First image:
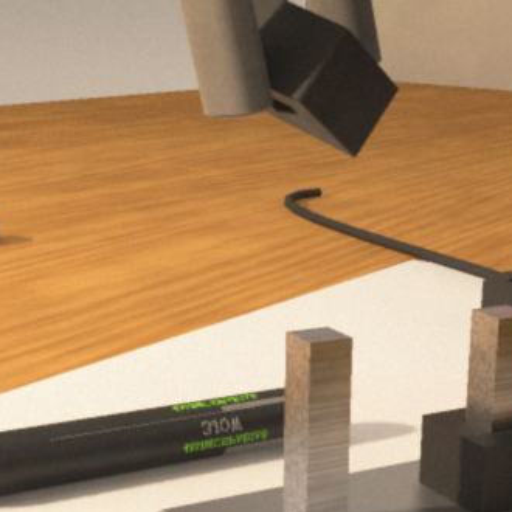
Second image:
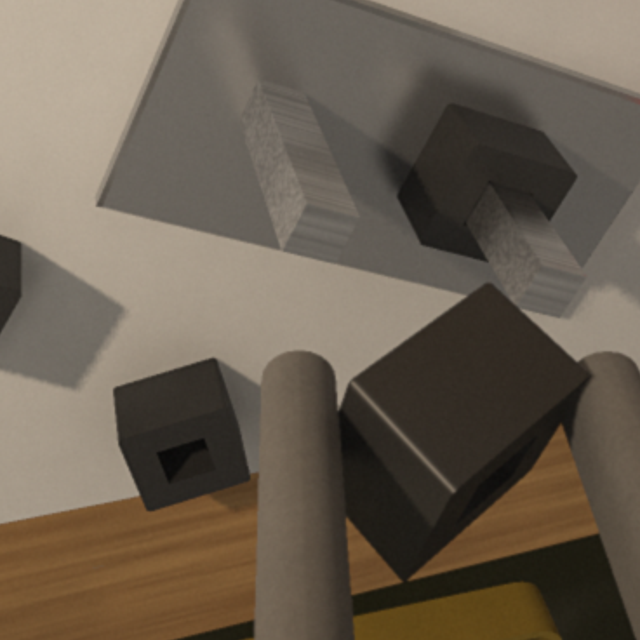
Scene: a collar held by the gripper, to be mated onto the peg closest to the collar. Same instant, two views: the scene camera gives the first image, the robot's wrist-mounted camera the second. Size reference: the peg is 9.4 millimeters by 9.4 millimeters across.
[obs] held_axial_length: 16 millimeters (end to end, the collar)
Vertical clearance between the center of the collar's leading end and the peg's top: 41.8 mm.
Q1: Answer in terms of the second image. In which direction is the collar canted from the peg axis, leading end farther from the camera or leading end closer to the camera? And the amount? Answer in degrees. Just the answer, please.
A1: Closer, 27 deg

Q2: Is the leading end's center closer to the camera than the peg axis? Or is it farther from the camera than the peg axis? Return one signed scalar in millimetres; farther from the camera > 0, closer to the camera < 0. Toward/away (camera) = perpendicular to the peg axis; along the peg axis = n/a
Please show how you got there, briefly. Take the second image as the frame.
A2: The second image: leading end at (400, 381), peg at (321, 234)
The first image: leading end at (284, 109), peg at (319, 334)
Let g be the gap along the axis, d the offset away from the second image's camera, and s the offset to the right in the second image
s ≈ 2.6 mm
In the second image it looks 19.7 mm out along the axis: 0.63 g + 0.78 d - 0.01 s = 19.7
In the first image it looks 41.7 mm out along the axis: 0.97 g - 0.07 d + 0.24 s = 41.7
Solving: g = 41.7 mm, d = -8.4 mm
Final answer: -8.4

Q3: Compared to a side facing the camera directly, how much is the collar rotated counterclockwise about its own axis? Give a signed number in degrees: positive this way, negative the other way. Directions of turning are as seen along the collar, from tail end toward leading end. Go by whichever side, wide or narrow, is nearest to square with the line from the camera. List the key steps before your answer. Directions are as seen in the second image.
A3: Across its leading end, its midline runs from (328, 434) to (465, 332)
Square to the camera, that would run from (330, 452) to (469, 311)
So it's rolled about 31° clockwise
Final answer: -31

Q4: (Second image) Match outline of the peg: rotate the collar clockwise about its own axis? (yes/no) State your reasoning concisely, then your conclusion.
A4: Across its leading end, its midline runs from (328, 434) to (465, 332)
Matched to the peg, that would run from (342, 409) to (451, 356)
So it's rolled about 23° counterclockwise
Final answer: Yes

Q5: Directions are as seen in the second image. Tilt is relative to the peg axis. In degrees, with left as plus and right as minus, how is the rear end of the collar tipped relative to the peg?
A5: -22°

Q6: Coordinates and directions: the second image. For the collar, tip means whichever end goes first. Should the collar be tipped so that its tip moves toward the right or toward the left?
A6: Its tip should move toward the right.

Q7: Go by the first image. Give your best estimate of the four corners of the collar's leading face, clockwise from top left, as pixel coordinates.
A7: (207, 56), (300, 103), (357, 159), (269, 114)

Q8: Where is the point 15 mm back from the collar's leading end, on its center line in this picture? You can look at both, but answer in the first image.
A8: (327, 41)

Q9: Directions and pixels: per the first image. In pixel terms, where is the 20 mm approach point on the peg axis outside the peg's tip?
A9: (321, 231)

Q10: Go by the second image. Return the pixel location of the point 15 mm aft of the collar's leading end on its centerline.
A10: (492, 476)

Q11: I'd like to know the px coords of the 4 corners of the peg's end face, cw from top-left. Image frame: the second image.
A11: (306, 203), (360, 217), (334, 264), (281, 251)

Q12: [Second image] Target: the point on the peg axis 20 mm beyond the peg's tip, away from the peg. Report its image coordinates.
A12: (353, 318)

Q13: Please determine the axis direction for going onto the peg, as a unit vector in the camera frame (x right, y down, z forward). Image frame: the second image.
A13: [-0.20, -0.50, 0.84]

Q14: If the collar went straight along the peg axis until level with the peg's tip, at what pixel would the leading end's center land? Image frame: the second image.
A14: (320, 186)

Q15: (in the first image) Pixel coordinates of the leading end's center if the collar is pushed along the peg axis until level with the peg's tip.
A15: (280, 327)
